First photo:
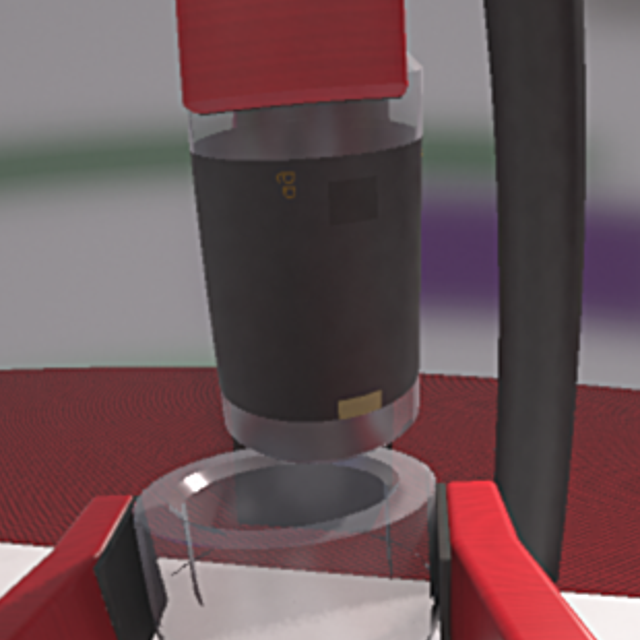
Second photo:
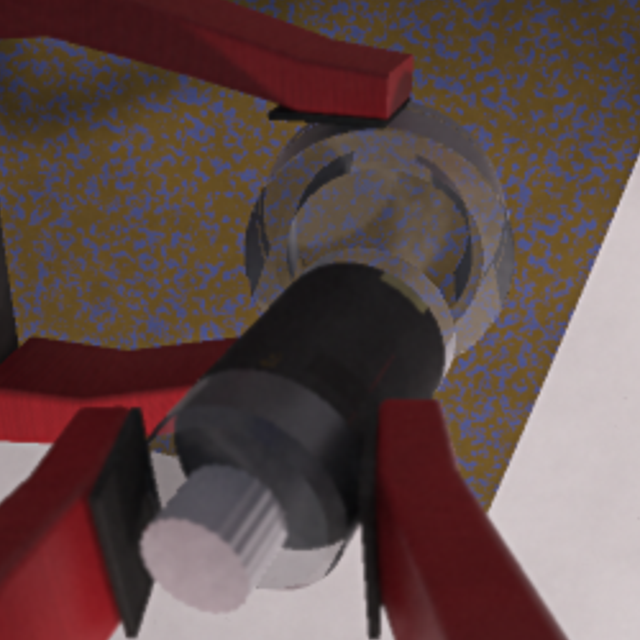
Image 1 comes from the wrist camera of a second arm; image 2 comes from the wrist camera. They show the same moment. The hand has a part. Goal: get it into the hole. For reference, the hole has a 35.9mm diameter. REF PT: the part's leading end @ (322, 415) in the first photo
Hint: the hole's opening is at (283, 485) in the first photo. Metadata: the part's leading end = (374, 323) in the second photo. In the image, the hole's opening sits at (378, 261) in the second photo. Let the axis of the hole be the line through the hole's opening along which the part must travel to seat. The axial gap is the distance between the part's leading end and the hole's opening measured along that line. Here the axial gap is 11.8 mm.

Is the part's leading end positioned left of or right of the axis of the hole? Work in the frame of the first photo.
Right

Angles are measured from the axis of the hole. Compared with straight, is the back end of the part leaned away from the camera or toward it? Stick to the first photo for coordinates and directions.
Toward the camera

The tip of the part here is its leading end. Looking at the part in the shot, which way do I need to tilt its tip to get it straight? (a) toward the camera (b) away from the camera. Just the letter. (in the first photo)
a

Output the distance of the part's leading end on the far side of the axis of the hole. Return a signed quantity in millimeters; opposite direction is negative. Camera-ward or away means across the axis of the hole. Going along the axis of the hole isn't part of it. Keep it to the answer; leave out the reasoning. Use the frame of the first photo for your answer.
-1

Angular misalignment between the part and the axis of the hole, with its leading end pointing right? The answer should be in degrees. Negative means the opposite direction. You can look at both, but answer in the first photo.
1

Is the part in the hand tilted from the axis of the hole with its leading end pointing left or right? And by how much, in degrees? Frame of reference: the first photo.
Right, 1°
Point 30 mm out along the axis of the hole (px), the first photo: (268, 309)
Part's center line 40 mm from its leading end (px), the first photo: (307, 177)
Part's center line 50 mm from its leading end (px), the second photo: (258, 479)
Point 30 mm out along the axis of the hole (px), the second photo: (372, 331)
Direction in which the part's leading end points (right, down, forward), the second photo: [0.31, -0.58, 0.76]
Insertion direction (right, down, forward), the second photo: [0.01, -0.59, 0.81]
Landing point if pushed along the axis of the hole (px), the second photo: (377, 296)
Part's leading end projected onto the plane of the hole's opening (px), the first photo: (327, 483)
